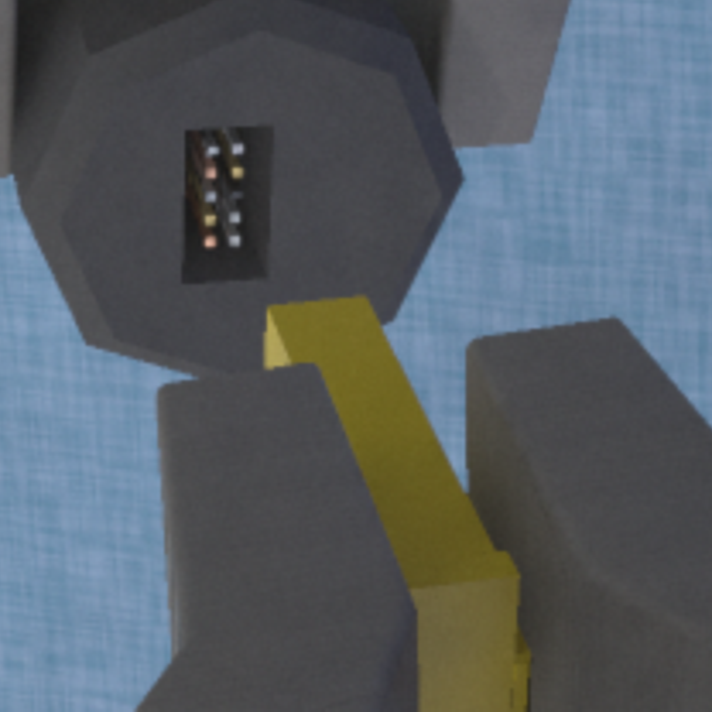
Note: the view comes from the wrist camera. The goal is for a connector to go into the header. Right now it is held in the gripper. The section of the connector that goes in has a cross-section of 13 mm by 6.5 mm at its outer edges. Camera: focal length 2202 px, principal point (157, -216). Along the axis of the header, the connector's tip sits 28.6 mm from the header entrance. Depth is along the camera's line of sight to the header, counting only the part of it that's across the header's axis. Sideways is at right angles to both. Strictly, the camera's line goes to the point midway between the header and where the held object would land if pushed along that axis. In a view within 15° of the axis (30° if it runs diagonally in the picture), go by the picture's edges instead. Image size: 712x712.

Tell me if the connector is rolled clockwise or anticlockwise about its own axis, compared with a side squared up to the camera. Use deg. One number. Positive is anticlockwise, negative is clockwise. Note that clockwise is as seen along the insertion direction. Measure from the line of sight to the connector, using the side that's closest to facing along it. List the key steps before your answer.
Across its tip, its midline runs from (264, 391) to (361, 380)
Square to the camera, that would run from (267, 406) to (359, 365)
So it's rolled about 21° clockwise
Answer: -21
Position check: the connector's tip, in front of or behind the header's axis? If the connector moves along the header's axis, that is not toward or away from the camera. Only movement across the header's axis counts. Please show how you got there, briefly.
Tip at (313, 385), header at (227, 205)
Gap along the axis ≈ 28.6 mm
Pushed straight in, it lands at (225, 174)
Its miss has a component of 29.8 px toward the viewer
Scale that way ≈ 11.33 px/mm
Offset = 29.8 / 11.33 = 2.6 mm
Answer: in front
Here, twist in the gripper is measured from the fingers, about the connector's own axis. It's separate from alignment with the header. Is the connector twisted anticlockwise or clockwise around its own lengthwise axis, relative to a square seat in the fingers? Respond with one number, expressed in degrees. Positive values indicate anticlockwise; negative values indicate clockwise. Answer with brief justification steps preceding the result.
Across its tip, its midline runs from (264, 391) to (361, 380)
Square in the fingers, that would run from (264, 393) to (361, 378)
So it's rolled about 3° clockwise
Answer: -3
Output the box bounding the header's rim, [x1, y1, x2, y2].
[181, 124, 274, 284]
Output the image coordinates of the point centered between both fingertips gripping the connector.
(396, 504)
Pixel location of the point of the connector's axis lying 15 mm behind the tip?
(377, 533)
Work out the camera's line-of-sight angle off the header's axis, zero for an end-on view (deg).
31
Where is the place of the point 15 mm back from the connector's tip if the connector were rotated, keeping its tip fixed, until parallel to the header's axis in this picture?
(373, 532)
